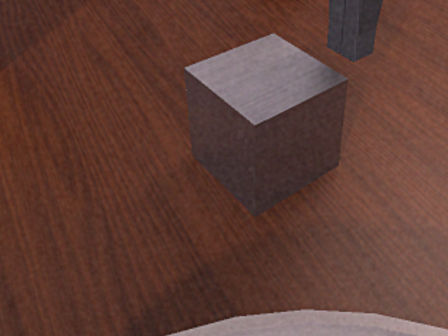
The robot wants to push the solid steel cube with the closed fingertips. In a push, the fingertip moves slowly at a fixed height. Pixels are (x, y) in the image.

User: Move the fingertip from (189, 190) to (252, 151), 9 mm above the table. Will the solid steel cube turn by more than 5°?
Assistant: No.
